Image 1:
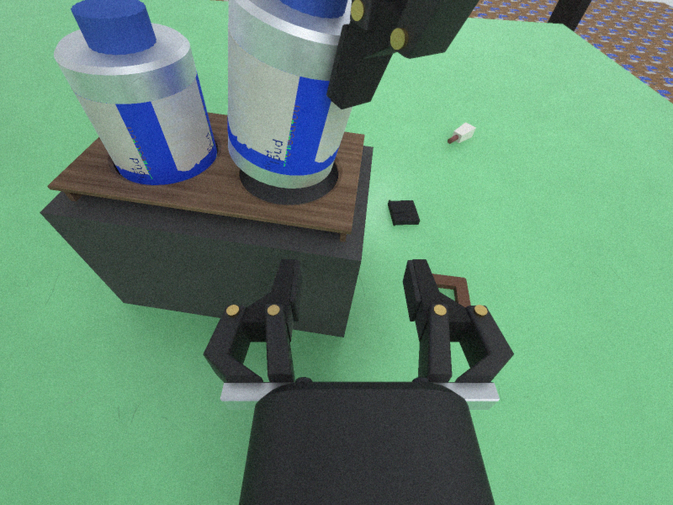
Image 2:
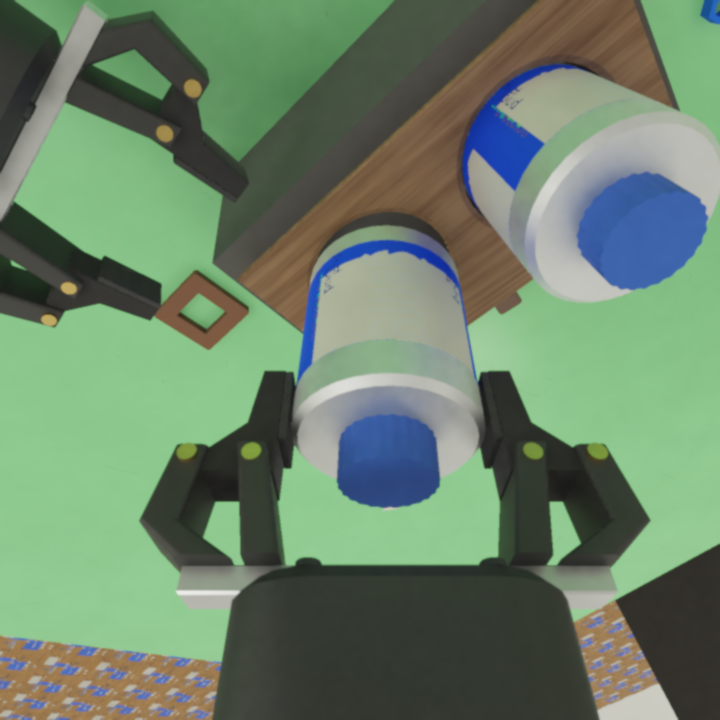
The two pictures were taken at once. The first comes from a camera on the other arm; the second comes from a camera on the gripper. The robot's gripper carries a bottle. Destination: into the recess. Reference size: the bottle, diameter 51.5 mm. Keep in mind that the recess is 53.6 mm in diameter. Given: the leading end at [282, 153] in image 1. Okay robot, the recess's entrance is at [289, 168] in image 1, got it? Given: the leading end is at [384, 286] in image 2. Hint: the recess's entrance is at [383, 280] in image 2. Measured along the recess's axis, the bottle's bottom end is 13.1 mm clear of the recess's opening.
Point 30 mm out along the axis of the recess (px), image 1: [287, 116]
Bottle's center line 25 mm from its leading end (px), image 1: [289, 108]
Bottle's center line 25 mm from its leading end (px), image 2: [385, 336]
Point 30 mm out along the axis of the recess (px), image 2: [399, 327]
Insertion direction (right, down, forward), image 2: [-0.14, -0.64, 0.76]
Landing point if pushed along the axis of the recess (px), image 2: [377, 267]
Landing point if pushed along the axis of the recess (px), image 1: [283, 174]
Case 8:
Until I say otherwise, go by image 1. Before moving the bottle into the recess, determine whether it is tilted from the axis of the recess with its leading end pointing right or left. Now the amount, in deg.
Left, 11.0 deg
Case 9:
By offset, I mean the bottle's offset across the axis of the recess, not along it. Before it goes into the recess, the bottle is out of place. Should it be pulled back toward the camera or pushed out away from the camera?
Pushed out
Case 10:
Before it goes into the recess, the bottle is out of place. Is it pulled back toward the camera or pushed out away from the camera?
Pulled back
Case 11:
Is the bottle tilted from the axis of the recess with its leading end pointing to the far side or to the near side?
Far side
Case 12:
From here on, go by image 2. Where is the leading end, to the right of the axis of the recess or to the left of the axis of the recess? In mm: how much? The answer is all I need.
0 mm
